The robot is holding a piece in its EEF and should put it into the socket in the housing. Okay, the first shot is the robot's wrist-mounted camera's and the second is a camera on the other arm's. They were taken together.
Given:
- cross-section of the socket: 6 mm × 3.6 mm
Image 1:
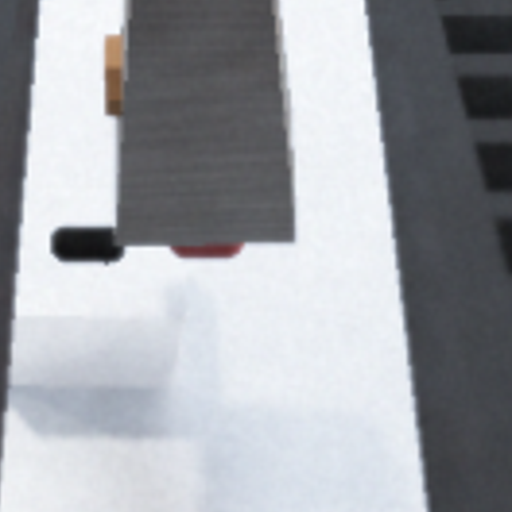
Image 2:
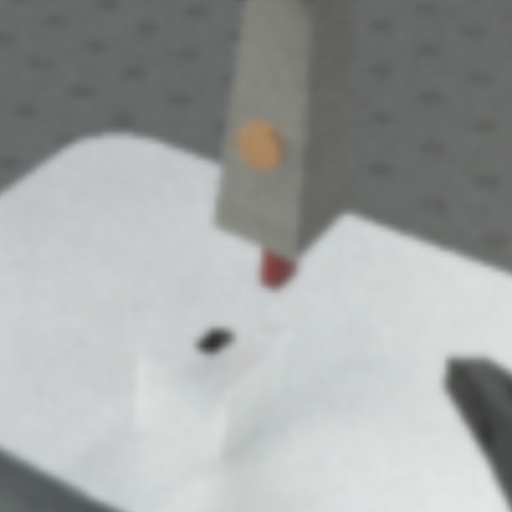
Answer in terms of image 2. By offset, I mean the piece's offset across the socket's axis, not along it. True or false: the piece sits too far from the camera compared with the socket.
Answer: True
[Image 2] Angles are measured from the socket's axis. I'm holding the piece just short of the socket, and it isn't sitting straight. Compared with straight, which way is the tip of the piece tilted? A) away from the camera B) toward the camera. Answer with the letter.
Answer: A
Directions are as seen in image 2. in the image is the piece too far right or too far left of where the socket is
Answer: too far right
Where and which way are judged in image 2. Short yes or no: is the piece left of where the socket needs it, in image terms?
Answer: No
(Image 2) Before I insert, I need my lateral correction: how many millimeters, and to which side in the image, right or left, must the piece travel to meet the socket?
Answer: 6.7 mm, left
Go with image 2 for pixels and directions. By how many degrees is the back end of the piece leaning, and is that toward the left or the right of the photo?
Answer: 3°, toward the left.
